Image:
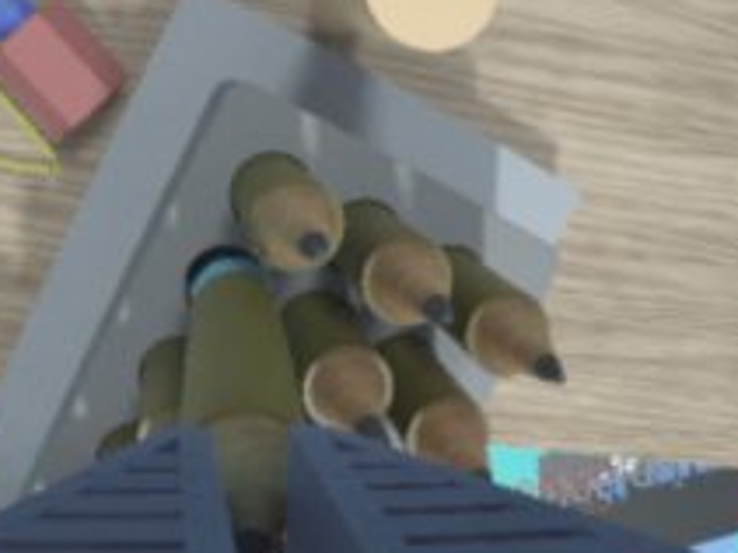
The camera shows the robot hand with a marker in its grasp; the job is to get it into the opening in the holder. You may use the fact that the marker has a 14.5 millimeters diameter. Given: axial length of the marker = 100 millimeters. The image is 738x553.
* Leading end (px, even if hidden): (233, 297)
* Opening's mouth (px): (224, 285)
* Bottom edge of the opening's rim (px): (224, 326)
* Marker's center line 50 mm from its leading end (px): (239, 387)
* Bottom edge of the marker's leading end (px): (232, 331)
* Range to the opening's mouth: 18.9 cm
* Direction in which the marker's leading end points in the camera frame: [0.04, -0.30, 0.95]

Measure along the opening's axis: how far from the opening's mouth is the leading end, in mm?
Hard to tell from nearly end-on: about 4 to 24 mm. A look from the side would help.
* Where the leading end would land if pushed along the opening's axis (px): (228, 280)
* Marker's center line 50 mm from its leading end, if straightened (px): (259, 388)
